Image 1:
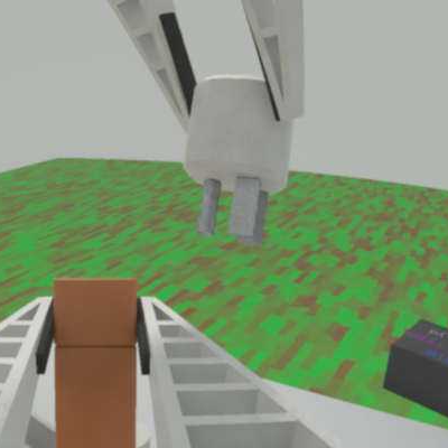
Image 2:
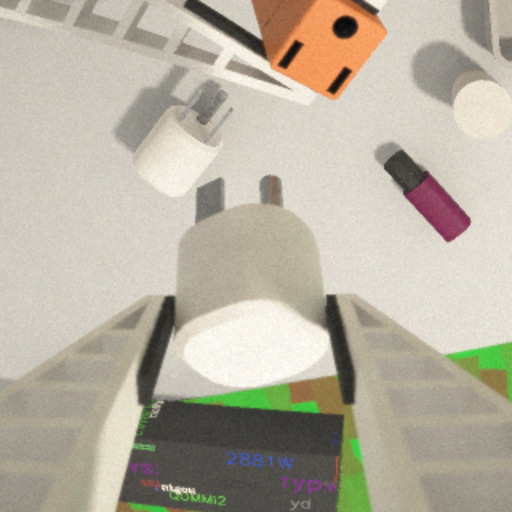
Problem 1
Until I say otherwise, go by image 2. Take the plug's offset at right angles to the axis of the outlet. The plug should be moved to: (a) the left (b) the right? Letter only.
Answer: b
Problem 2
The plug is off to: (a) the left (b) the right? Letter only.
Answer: a
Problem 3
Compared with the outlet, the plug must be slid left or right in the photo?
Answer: Right
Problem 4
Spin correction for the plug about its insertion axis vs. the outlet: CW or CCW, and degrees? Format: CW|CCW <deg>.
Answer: CCW 26.2
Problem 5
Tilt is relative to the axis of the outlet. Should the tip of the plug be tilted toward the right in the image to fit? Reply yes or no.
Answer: no
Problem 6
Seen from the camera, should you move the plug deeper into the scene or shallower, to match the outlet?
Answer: Shallower
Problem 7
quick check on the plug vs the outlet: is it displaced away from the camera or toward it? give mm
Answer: away from the camera, 22.4 mm
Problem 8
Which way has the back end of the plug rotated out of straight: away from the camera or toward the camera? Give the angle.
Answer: Away from the camera, 7.1°
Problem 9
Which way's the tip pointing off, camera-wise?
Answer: Toward the camera.
